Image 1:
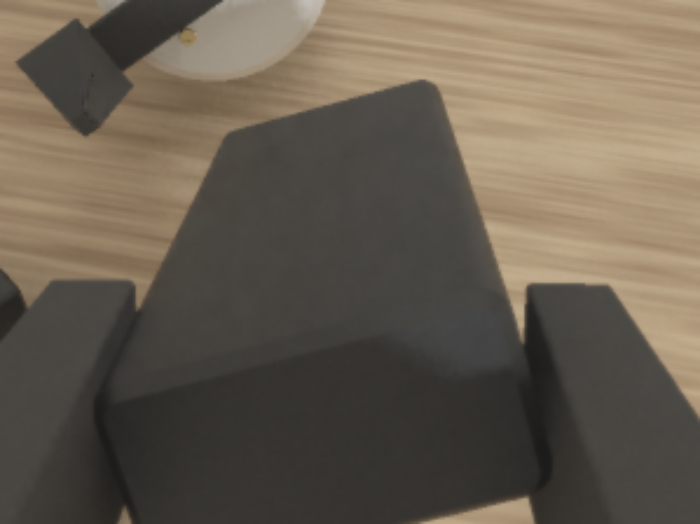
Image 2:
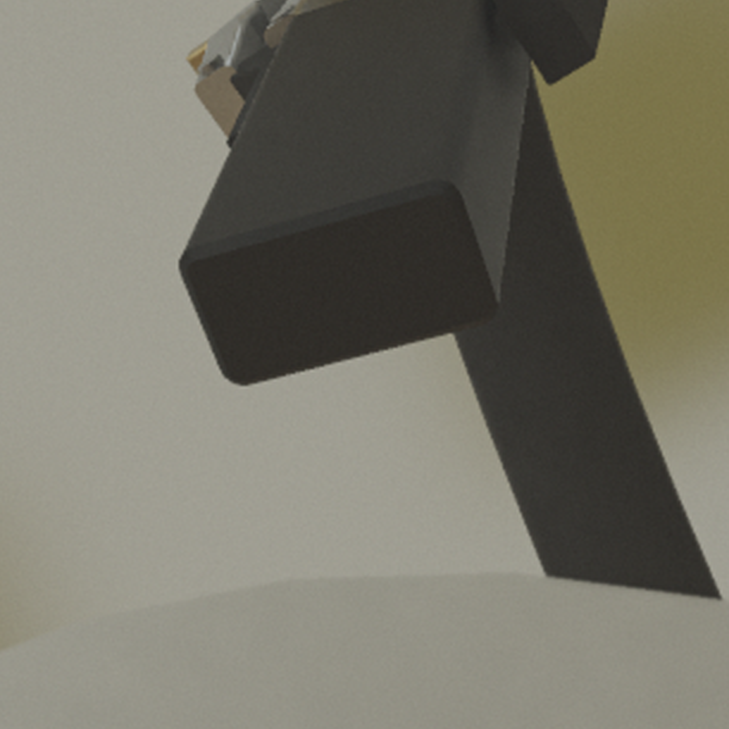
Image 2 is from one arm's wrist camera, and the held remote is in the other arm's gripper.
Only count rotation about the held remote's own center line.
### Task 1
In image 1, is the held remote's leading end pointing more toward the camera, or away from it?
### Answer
away
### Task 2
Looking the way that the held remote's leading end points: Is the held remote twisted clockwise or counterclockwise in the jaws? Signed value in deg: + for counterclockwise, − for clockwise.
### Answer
16
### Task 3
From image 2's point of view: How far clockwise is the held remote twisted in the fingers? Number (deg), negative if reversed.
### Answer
16
